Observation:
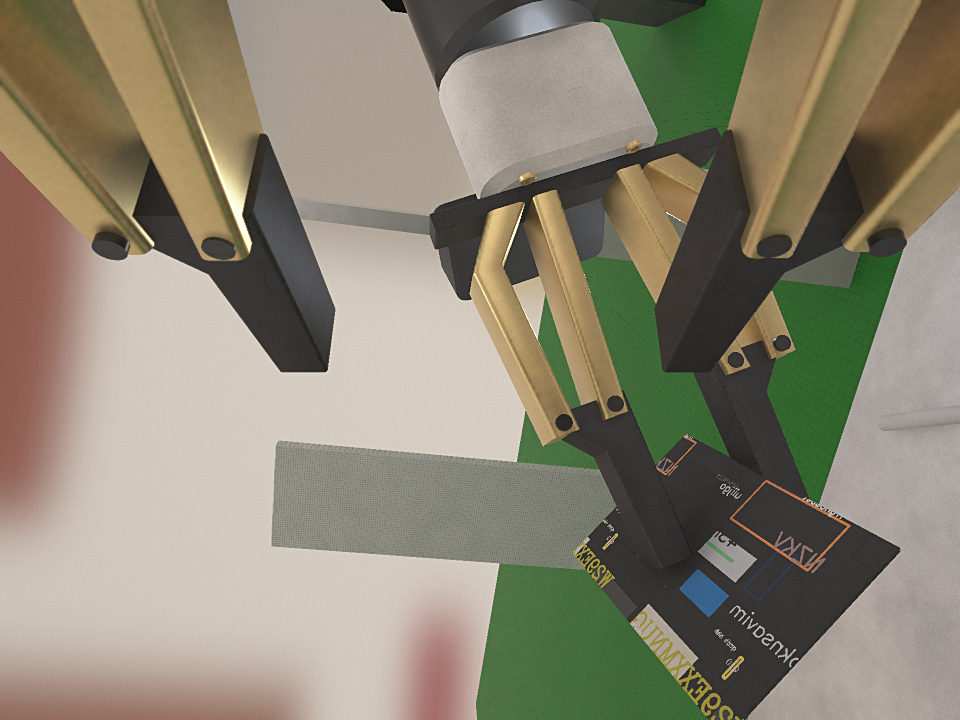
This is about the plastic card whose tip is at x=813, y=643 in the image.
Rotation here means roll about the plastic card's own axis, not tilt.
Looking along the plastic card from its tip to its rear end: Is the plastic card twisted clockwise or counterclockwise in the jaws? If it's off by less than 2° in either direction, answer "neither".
counterclockwise
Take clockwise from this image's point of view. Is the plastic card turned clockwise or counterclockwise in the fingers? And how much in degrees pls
27° counterclockwise
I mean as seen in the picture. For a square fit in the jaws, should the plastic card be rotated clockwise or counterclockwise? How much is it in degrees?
27° clockwise
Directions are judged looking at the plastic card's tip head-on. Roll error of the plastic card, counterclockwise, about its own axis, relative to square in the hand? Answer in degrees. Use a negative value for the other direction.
27
